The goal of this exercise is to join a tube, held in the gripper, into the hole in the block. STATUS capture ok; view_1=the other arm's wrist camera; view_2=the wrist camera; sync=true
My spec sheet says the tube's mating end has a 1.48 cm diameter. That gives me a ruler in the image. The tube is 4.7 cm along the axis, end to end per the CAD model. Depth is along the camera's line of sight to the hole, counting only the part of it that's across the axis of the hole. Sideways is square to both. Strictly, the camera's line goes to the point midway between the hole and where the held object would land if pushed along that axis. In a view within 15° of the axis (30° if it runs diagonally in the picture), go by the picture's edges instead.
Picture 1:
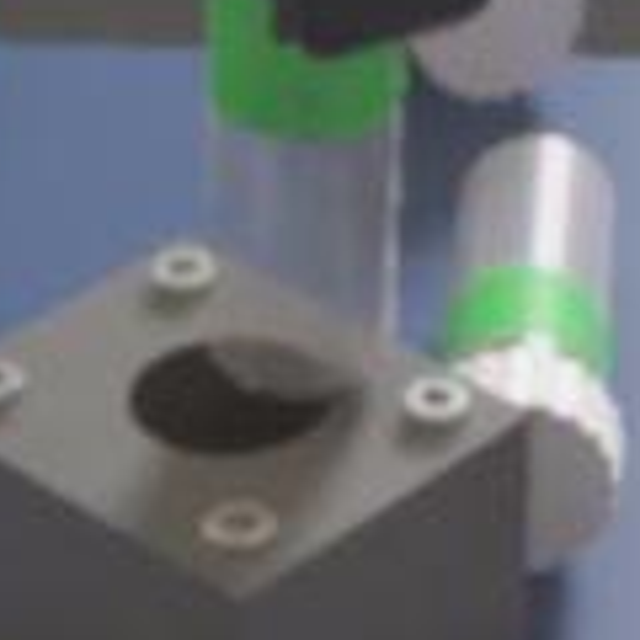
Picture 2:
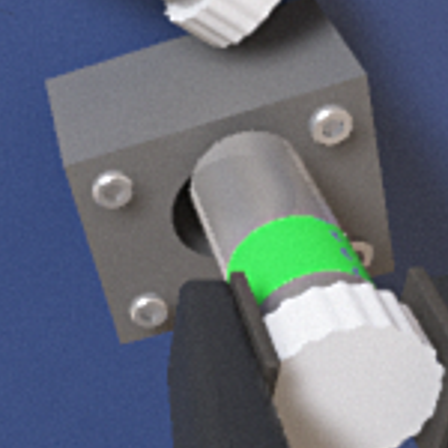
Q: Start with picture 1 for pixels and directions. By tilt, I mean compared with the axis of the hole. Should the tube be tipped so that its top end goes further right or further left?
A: left

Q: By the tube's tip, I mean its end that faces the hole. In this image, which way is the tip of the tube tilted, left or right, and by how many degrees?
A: Left, 2 degrees

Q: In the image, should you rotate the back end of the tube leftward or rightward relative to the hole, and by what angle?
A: Leftward, 2°

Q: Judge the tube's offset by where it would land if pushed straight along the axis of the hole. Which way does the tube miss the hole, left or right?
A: right

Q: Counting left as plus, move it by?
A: 5.8 mm

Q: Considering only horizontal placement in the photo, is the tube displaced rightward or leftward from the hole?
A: It's displaced rightward.

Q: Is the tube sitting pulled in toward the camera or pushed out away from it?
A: Pushed out away from the camera, 2.6 mm.

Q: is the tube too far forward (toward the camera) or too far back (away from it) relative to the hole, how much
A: too far back, 2.6 mm
